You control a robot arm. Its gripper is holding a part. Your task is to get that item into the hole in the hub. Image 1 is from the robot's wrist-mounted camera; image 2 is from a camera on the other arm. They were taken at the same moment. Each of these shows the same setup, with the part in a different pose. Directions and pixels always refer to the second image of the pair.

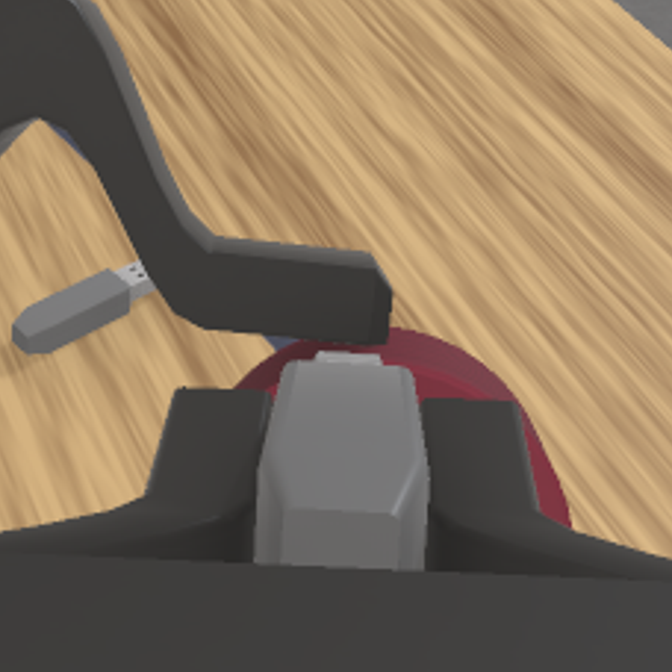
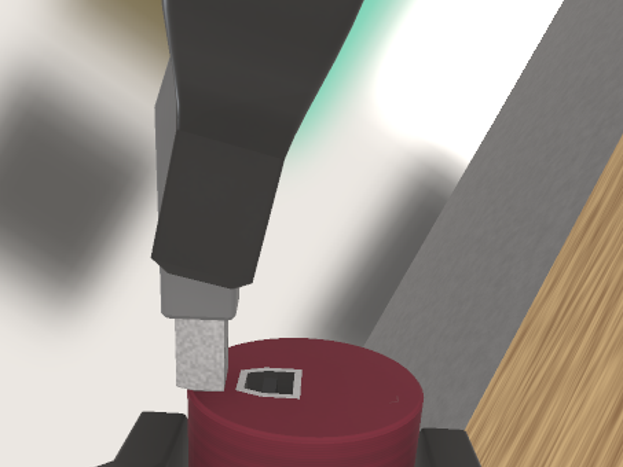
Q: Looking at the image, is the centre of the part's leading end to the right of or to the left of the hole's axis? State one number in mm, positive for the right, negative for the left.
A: -10.6

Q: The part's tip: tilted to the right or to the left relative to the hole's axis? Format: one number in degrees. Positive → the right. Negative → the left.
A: 0.0

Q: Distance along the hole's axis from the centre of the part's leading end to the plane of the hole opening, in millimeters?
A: 0.9 mm

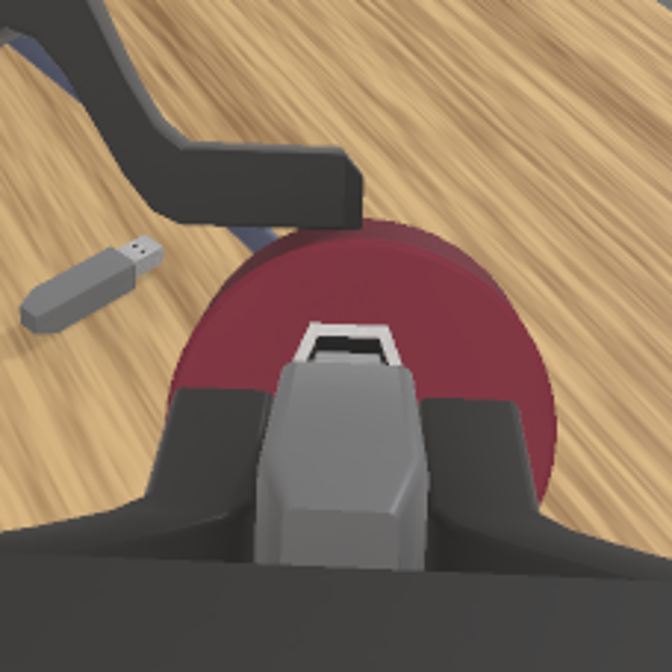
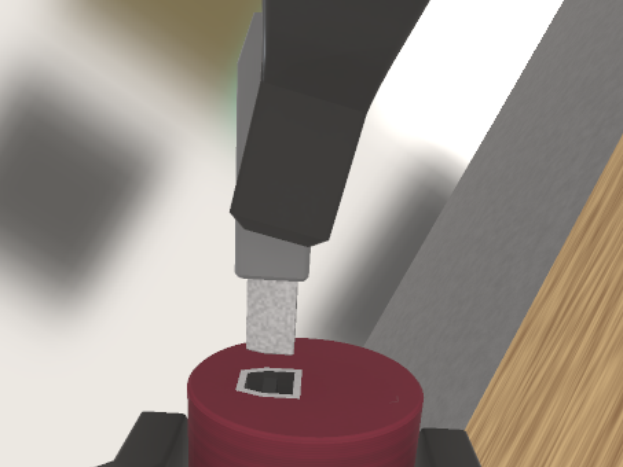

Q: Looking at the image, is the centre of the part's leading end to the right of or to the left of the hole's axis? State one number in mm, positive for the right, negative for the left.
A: 0.0

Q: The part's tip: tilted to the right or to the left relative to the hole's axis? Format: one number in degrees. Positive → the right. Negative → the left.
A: 0.0

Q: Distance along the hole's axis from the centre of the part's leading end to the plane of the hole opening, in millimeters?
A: 6.5 mm
